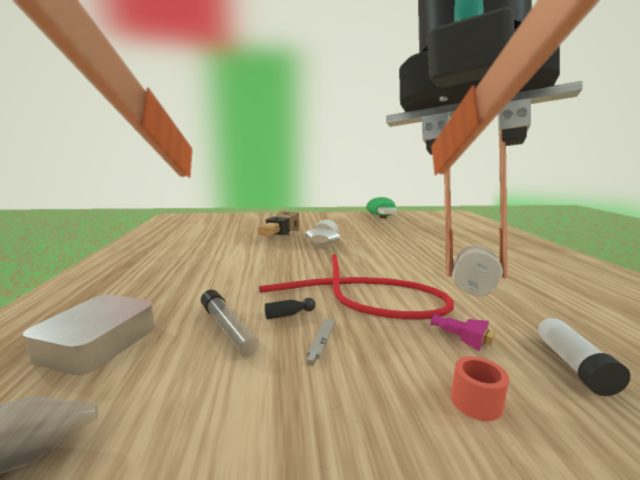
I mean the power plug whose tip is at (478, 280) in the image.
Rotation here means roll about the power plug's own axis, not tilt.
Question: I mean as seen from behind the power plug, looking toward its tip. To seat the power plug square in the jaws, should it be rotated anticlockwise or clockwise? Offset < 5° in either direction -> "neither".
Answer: Clockwise
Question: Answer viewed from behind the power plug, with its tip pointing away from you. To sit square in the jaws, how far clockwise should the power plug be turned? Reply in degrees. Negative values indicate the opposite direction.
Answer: 25
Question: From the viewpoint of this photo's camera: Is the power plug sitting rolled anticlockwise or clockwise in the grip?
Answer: Clockwise
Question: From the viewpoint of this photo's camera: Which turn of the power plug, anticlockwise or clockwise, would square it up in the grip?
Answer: Anticlockwise
